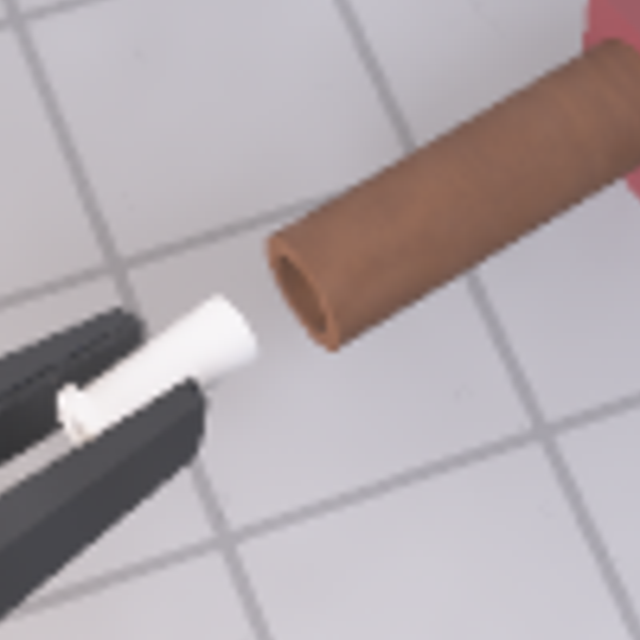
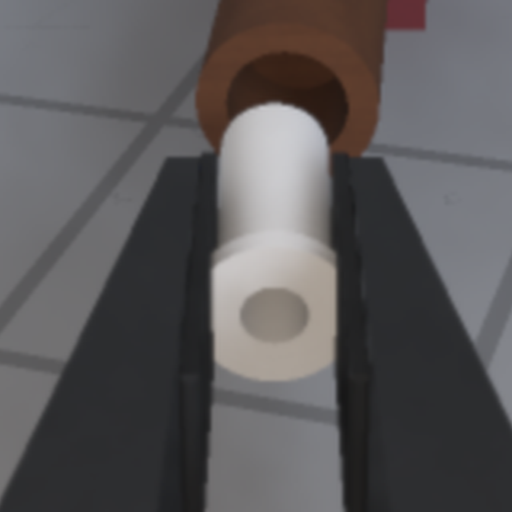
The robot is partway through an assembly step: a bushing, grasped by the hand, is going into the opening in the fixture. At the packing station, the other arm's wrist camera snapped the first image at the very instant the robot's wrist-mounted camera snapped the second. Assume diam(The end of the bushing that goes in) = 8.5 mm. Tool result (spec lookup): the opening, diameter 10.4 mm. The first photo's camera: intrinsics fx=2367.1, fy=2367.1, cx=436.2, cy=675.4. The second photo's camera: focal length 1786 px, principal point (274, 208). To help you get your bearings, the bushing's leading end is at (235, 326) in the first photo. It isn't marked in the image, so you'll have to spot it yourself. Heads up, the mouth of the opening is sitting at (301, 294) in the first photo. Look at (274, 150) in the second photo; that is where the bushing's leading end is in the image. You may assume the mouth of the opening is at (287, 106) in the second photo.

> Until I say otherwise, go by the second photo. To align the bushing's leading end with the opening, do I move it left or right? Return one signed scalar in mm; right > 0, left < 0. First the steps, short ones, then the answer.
Leading end at (274, 150), opening at (287, 106)
Gap along the axis ≈ 9.3 mm
Pushed straight in, it lands at (284, 95)
Its miss has a component of 5.0 px left
Scale that way ≈ 11.8 px/mm
Offset = 5.0 / 11.8 = 0.4 mm
Answer: +0.4
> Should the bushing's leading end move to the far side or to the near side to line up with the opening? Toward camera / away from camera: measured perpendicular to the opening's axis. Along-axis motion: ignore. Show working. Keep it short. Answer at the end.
The second photo: leading end at (274, 150), opening at (287, 106)
The first photo: leading end at (235, 326), opening at (301, 294)
Let g be the gap along the axis, d the offset away from the second photo's camera, and s the offset to the right in the second photo
s ≈ -0.4 mm
In the second photo it looks 3.7 mm out along the axis: 0.49 g + 0.87 d = 3.7
In the first photo it looks 8.7 mm out along the axis: 0.96 g + 0.27 d - 0.08 s = 8.7
Solving: g = 9.3 mm, d = -1.0 mm
Answer: Far side
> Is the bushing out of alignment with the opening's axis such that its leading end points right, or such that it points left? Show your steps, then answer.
Leading end at (274, 150)
20 mm back along its center line: (274, 294)
If it were straight, that would be at (249, 294)
The difference has a component of 24.4 px right
At about 14.13 px/mm, that's 24.4 / 14.13 = 1.7 mm
Its tail end leans asin(1.7 / 20) = 5° that way, so its leading end points left
Answer: Left
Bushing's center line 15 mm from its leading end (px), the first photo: (134, 398)
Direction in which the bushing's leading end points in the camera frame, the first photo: [0.76, -0.60, 0.27]
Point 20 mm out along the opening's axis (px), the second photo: (265, 235)
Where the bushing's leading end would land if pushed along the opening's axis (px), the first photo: (300, 287)
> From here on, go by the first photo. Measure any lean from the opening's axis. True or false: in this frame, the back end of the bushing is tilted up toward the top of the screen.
False
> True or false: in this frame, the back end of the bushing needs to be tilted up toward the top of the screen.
True
